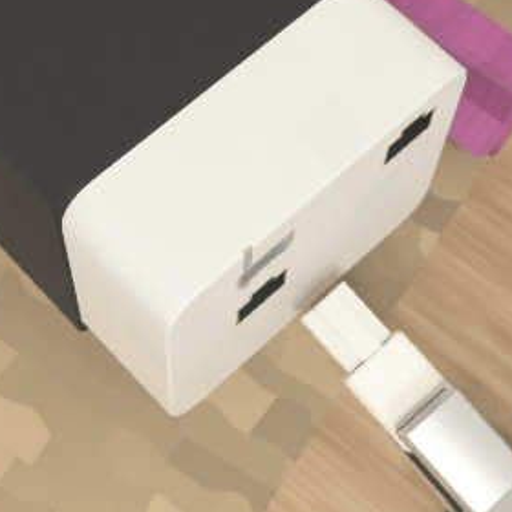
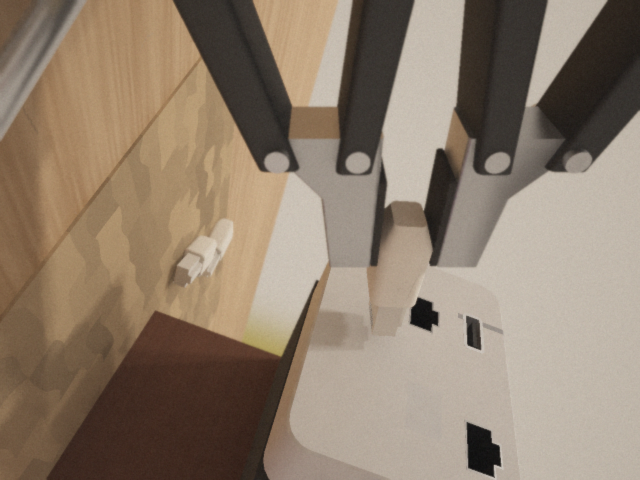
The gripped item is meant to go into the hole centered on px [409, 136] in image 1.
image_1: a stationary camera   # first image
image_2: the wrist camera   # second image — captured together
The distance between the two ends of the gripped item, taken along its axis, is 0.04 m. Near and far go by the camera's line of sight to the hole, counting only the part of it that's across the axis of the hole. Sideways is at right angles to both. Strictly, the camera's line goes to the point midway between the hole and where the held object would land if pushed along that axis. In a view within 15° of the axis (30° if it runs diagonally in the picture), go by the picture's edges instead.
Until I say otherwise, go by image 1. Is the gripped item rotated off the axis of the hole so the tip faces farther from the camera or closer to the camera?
Closer
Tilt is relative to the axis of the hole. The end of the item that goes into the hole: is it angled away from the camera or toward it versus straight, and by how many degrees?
Toward the camera, 12°
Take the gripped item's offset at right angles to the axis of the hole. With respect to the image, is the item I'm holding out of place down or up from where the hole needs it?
down
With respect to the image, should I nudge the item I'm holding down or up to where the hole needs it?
up
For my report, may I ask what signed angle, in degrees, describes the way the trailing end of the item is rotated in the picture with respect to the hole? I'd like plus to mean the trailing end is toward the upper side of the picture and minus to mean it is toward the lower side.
-4°
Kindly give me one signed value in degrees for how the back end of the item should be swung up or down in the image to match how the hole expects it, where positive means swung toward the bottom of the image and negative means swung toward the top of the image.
-4°
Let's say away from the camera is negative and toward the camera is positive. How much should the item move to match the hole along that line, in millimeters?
+20.9 mm
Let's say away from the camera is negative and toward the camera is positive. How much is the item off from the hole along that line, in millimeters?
-20.9 mm
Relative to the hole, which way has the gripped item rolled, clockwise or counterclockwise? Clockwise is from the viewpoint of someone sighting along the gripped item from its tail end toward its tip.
Counterclockwise
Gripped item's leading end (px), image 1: x=321, y=300
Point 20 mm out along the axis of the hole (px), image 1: x=486, y=205
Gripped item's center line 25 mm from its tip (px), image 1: x=402, y=391
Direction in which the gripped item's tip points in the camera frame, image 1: [-0.67, -0.74, 0.09]
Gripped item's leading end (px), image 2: x=381, y=319
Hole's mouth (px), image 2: x=480, y=448
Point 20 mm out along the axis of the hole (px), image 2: x=526, y=418
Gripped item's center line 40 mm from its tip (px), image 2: x=408, y=214
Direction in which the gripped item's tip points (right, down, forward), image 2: [-0.06, 0.73, 0.68]
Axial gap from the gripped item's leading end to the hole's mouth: 5.2 mm
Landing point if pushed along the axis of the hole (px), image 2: x=374, y=329
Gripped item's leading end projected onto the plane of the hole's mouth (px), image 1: x=303, y=283
